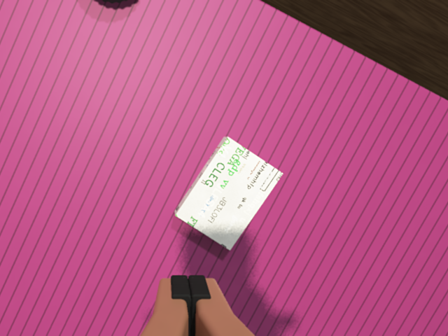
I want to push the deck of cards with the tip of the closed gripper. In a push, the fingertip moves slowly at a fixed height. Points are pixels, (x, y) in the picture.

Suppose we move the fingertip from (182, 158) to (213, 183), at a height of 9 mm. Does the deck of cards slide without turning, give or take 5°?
Yes
